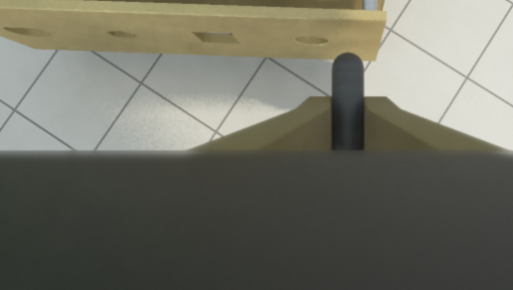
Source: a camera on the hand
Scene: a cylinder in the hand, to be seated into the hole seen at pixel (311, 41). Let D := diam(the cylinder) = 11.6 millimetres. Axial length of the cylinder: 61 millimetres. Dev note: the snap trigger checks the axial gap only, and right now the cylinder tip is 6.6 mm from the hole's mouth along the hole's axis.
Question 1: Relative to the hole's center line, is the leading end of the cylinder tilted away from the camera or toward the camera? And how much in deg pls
Away, 1°

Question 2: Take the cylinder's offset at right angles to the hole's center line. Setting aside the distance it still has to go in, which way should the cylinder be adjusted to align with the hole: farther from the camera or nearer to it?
Farther

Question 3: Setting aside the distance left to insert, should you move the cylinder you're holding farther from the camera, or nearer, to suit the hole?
Farther

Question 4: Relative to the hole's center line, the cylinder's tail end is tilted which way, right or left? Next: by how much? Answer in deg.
Right, 2°

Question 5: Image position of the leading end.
(347, 52)

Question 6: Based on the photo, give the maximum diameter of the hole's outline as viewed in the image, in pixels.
33 px

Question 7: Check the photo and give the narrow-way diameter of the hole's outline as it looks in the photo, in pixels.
8 px

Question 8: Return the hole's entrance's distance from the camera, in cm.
18.4 cm

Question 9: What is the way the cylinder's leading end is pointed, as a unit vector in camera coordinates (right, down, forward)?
[0.00, -0.99, 0.12]

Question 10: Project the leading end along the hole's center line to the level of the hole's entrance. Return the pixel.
(348, 34)

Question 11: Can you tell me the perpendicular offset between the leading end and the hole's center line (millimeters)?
17.9 mm
